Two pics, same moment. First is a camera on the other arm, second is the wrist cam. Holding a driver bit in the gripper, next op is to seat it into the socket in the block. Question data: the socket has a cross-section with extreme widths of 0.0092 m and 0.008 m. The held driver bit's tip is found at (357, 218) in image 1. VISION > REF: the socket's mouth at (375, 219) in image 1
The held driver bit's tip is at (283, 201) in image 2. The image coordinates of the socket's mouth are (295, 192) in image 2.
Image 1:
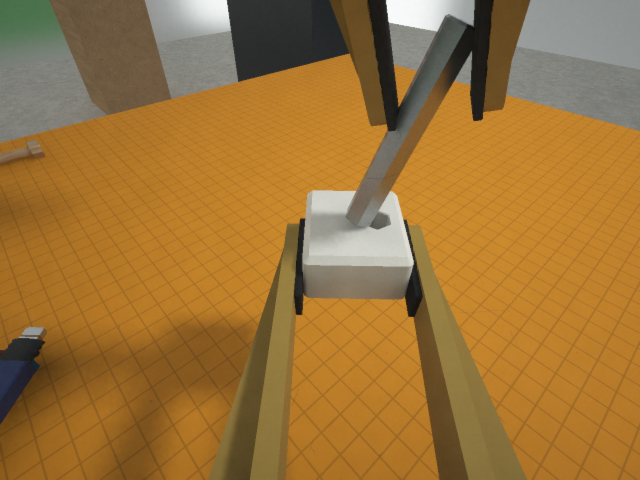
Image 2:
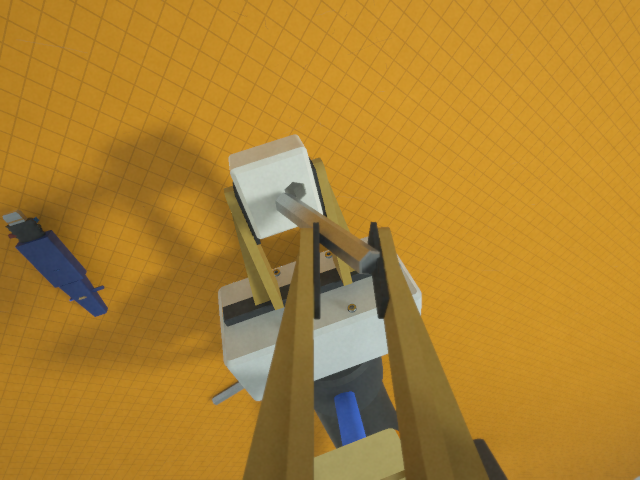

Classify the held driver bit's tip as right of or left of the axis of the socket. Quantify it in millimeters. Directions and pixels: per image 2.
left, 5.9 mm
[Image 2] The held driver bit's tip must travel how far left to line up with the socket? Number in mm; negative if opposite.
-5.9
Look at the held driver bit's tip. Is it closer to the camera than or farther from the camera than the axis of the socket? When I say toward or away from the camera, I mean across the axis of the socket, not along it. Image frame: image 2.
farther
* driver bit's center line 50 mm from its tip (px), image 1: (454, 40)
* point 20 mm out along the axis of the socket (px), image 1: (384, 160)
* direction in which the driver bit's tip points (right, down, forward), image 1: [-0.33, 0.71, 0.62]
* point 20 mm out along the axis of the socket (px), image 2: (306, 217)
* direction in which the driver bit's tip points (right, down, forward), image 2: [-0.55, -0.41, 0.73]
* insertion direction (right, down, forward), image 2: [-0.25, -0.57, 0.78]
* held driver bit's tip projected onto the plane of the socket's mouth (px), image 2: (283, 200)
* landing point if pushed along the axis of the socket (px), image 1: (357, 222)
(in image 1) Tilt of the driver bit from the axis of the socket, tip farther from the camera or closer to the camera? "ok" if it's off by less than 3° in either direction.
closer
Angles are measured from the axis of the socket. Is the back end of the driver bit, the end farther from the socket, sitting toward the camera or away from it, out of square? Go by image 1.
Away from it
